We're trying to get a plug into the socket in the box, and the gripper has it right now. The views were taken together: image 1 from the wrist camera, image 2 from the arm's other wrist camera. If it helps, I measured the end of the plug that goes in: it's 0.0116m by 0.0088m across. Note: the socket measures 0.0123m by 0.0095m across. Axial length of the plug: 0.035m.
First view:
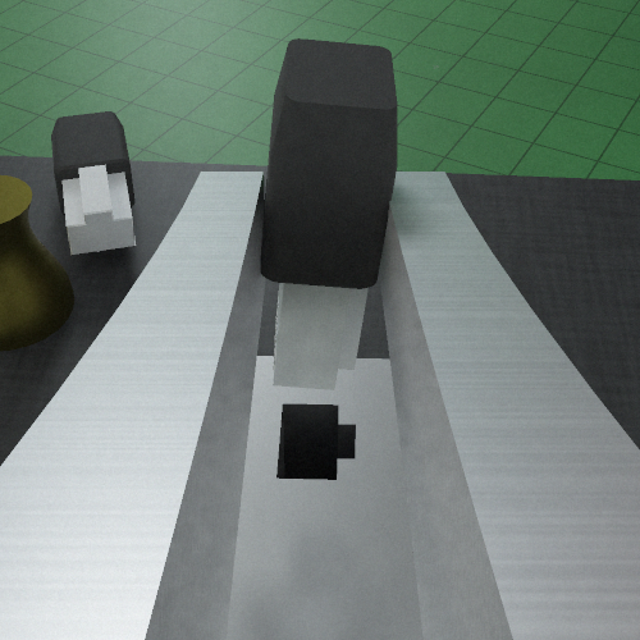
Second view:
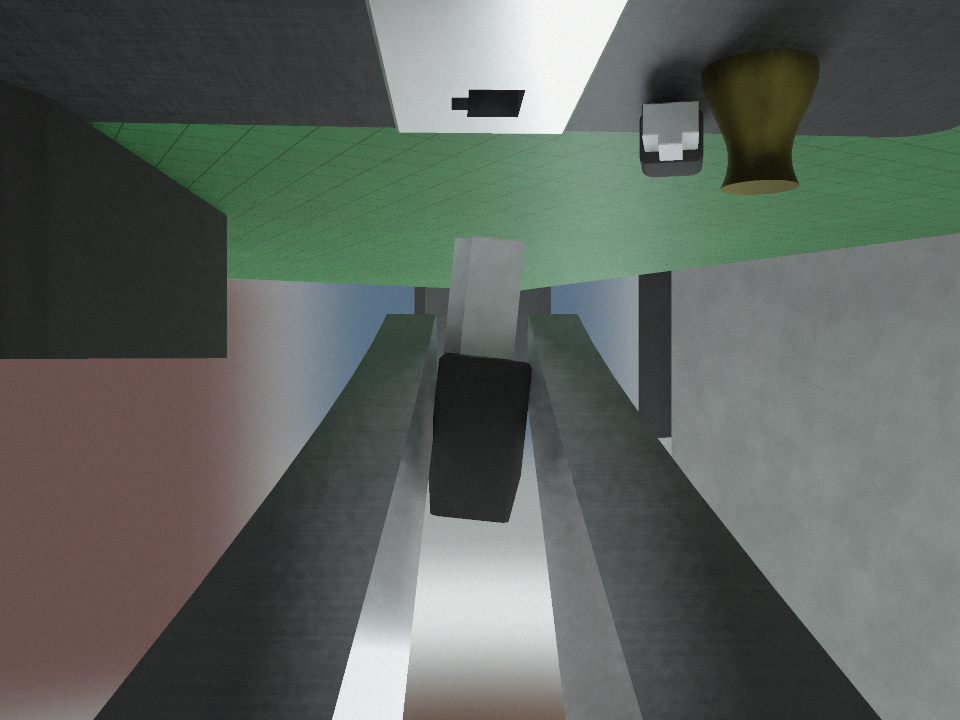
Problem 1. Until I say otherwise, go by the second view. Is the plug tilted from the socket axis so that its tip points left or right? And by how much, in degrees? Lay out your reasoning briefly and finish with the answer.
Tip at (497, 243)
30 mm back along its center line: (473, 472)
If it were straight, that would be at (497, 474)
The difference has a component of 24.1 px left
At about 7.67 px/mm, that's 24.1 / 7.67 = 3.1 mm
Its tail end leans asin(3.1 / 30) = 6° that way, so its tip points right
Answer: right, 6°
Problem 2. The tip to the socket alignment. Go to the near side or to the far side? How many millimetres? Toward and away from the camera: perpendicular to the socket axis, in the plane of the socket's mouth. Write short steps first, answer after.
The second view: tip at (497, 243), socket at (494, 104)
The first view: tip at (304, 352), socket at (308, 440)
Let g be the gap along the axis, d the offset away from the second view's camera, and s the offset to the right in the second view
s ≈ 0.4 mm
In the second view it looks 17.4 mm out along the axis: 0.96 g + 0.29 d = 17.4
In the first view it looks 9.6 mm out along the axis: 0.66 g + 0.75 d = 9.6
Solving: g = 19.4 mm, d = -4.3 mm
Answer: far side, 4.3 mm
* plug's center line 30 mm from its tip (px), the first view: (334, 118)
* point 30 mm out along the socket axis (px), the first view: (306, 252)
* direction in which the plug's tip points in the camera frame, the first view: [-0.10, 0.80, 0.59]
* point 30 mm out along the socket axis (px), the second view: (494, 325)
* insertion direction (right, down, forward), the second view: [0.00, -1.00, 0.00]
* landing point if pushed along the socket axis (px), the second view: (497, 93)
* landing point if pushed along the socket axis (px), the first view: (305, 468)
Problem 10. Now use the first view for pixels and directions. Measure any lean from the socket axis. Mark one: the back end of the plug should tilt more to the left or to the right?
left
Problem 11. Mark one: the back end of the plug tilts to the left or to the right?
right
